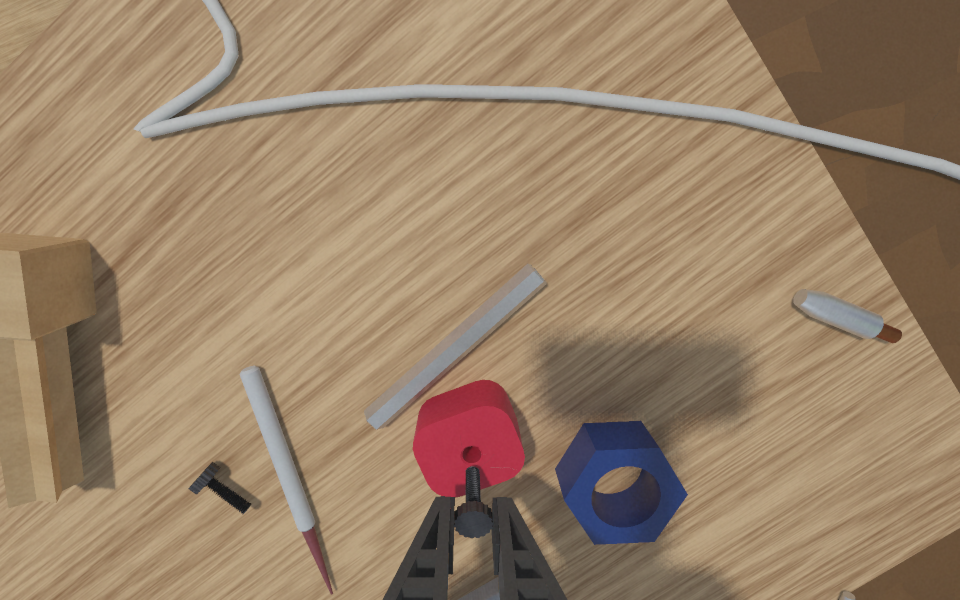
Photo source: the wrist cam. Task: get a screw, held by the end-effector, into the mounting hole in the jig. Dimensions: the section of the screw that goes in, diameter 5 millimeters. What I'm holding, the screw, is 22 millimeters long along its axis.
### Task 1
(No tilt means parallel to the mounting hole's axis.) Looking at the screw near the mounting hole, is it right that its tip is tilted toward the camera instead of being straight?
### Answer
Yes

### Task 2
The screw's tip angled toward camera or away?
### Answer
toward

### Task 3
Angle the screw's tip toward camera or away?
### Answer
away

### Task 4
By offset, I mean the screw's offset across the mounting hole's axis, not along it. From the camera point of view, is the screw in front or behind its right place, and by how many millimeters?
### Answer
Behind, 4 mm
